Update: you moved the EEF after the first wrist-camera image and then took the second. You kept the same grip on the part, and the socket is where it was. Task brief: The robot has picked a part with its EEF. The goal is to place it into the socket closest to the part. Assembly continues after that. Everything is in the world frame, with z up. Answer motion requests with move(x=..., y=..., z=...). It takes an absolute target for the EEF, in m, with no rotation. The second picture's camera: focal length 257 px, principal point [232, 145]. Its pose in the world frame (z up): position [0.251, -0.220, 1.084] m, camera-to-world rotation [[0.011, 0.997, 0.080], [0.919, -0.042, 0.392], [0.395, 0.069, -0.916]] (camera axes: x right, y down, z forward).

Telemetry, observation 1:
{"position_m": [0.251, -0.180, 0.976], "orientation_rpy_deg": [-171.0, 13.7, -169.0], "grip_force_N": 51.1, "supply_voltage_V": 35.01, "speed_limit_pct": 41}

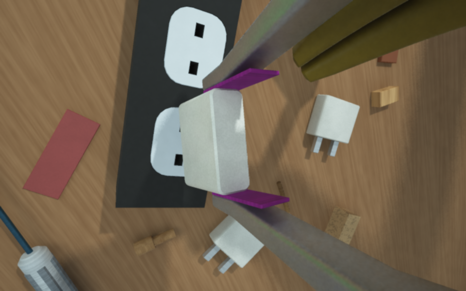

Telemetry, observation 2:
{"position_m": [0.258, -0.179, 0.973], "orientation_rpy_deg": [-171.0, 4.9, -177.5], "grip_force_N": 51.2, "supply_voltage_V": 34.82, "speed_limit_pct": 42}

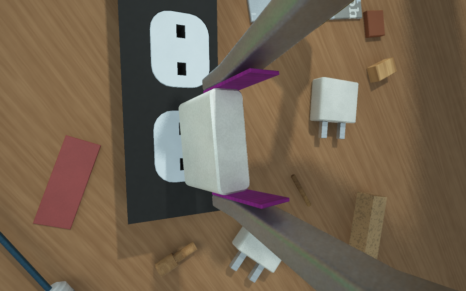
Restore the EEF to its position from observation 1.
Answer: move(x=0.251, y=-0.180, z=0.976)
